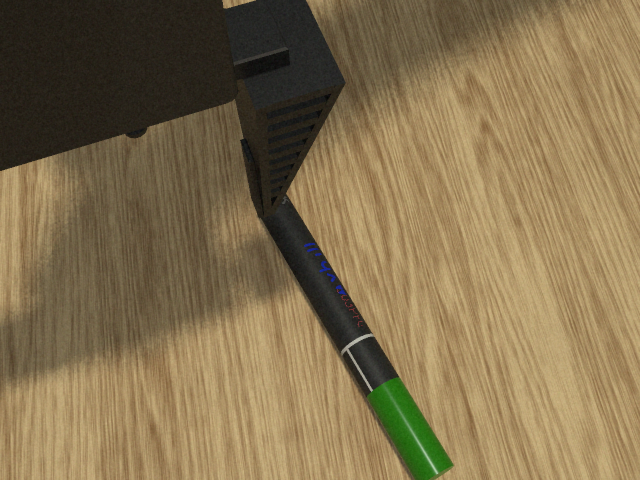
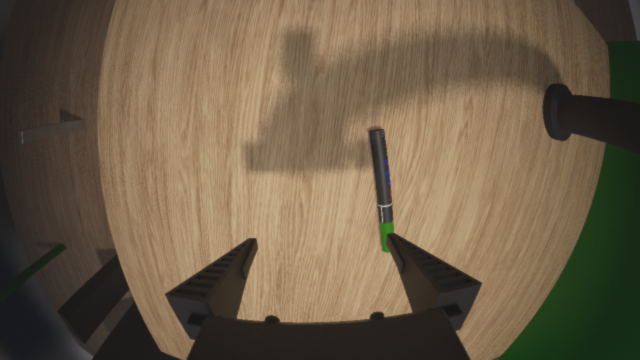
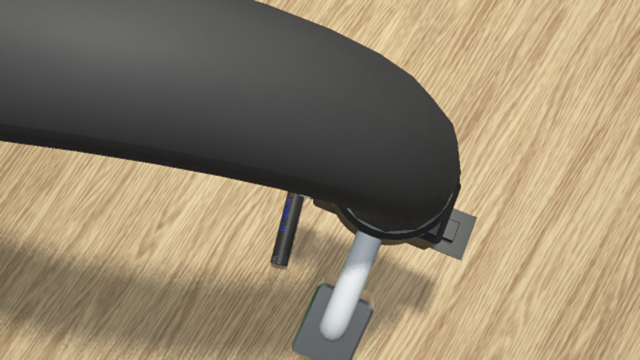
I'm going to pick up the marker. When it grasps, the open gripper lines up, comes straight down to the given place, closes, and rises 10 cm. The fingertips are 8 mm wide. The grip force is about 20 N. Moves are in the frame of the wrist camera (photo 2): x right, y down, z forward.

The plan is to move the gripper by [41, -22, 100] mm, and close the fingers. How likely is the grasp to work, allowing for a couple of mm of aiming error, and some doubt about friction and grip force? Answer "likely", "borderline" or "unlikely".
borderline

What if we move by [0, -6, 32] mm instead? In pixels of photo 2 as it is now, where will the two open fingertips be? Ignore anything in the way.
[268, 223] and [374, 220]

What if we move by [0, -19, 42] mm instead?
[270, 206] and [372, 202]

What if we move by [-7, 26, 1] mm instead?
[250, 279] and [372, 276]

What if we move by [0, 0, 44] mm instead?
[271, 229] and [371, 225]
